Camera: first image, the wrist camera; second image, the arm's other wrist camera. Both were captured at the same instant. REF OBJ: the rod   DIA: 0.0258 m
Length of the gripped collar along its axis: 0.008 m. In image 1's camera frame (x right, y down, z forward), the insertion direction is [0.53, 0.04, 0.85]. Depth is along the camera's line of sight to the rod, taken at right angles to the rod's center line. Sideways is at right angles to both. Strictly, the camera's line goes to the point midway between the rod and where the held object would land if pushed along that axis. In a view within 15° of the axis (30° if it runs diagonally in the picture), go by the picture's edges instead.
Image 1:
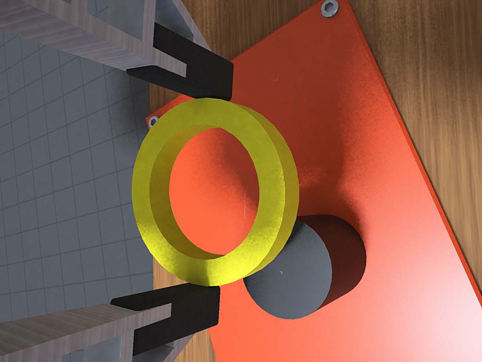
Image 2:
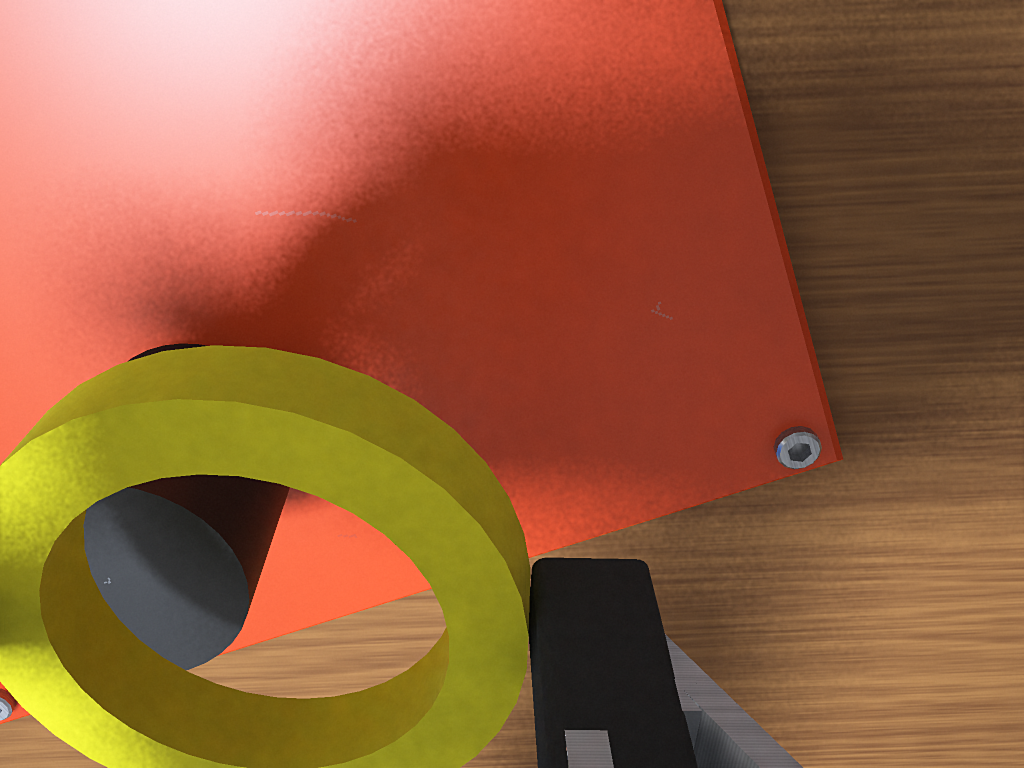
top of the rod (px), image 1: (283, 267)
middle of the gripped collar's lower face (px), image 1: (218, 191)
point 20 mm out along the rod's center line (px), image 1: (242, 280)
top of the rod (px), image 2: (121, 586)
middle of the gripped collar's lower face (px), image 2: (272, 571)
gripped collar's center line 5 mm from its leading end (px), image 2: (256, 613)
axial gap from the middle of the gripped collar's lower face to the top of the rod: 11.8 mm
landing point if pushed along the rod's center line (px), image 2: (298, 488)
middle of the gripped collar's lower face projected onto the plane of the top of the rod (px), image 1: (243, 191)
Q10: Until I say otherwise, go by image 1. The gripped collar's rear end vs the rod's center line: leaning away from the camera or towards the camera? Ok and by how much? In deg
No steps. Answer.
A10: towards, 1°
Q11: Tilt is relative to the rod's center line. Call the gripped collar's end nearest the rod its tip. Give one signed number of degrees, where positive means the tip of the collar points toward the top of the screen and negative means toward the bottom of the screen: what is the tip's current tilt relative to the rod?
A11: 3
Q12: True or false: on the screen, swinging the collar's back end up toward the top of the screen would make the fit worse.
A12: False
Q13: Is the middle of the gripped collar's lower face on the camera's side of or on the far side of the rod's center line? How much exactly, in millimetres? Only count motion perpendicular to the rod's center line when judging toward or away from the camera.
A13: far side, 9.5 mm
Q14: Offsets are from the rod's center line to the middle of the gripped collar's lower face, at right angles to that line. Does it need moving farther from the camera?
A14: No.
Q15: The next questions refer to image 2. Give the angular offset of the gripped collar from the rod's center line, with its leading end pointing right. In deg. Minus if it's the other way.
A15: +2
